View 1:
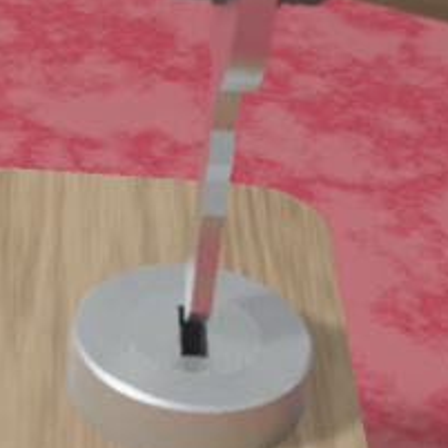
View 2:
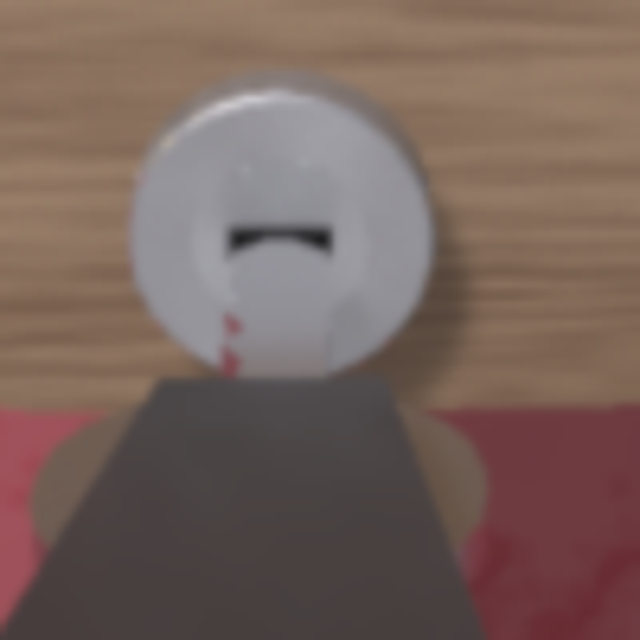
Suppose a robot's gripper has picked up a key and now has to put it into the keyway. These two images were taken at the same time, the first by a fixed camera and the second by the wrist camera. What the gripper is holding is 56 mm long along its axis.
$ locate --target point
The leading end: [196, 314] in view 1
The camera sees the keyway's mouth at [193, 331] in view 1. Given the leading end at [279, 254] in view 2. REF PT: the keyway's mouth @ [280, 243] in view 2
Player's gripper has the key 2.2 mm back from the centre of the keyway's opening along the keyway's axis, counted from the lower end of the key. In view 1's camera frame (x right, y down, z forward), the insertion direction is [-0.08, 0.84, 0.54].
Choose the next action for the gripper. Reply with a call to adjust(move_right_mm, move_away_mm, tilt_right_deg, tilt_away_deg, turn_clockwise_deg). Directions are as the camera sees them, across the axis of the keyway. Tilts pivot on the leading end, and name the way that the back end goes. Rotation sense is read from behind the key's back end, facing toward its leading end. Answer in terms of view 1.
adjust(-0.1, 0.0, 0, 0, 0)
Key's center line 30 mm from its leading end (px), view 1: [230, 57]
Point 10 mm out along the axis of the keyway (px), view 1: [203, 251]
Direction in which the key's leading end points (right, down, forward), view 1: [-0.08, 0.84, 0.54]
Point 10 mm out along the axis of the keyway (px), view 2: [276, 290]
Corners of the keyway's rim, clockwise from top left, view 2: [225, 227], [333, 225], [334, 259], [227, 261]
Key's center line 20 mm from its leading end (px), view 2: [271, 356]
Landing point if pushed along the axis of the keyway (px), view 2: [280, 244]
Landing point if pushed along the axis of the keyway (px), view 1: [193, 331]
